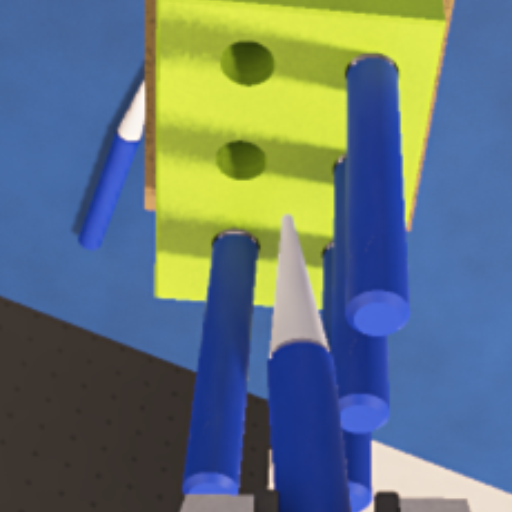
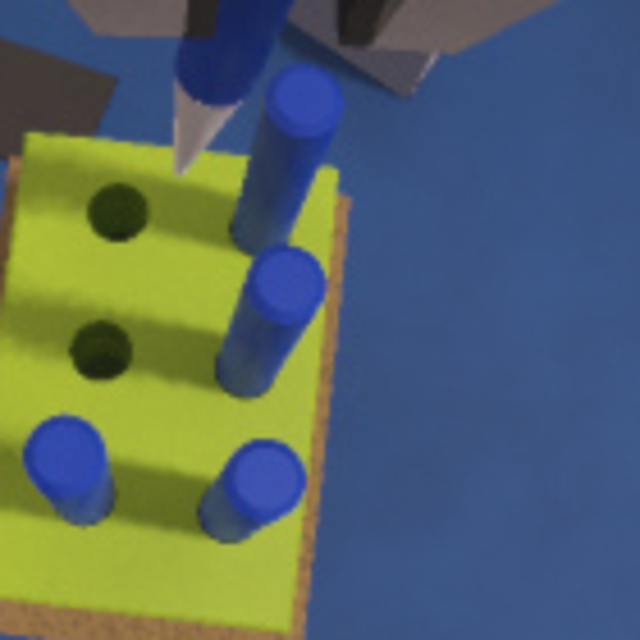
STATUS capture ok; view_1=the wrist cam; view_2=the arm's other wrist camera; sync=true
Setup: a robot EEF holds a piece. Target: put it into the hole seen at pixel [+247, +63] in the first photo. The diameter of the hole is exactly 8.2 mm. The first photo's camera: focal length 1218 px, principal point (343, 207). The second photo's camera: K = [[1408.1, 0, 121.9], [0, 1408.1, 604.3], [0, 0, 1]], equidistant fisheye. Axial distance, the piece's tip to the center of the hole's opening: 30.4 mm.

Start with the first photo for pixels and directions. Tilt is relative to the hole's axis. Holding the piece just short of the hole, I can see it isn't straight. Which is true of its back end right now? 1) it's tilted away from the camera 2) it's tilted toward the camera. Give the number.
2
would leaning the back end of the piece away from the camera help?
yes
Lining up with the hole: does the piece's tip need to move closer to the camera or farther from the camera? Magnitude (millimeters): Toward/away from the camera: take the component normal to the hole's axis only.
3 mm closer
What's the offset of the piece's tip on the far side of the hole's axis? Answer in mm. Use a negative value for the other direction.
3
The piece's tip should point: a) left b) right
b
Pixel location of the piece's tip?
(287, 218)
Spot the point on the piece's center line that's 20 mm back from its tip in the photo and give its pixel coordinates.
(296, 323)
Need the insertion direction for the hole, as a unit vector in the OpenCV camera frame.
[0.00, -0.66, 0.75]
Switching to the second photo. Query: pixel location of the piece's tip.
(179, 170)
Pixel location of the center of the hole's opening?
(118, 212)
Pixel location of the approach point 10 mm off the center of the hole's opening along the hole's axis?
(117, 191)
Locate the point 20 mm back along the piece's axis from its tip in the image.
(205, 99)
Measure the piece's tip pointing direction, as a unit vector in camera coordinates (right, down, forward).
[-0.09, 0.05, 0.99]
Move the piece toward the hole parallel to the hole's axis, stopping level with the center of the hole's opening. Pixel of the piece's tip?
(171, 239)
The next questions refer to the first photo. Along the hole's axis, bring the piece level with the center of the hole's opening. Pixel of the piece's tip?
(295, 83)
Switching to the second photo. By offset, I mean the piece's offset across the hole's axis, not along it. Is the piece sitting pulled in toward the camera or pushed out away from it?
Pulled in toward the camera, 3 mm.
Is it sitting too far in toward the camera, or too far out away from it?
Too far in toward the camera
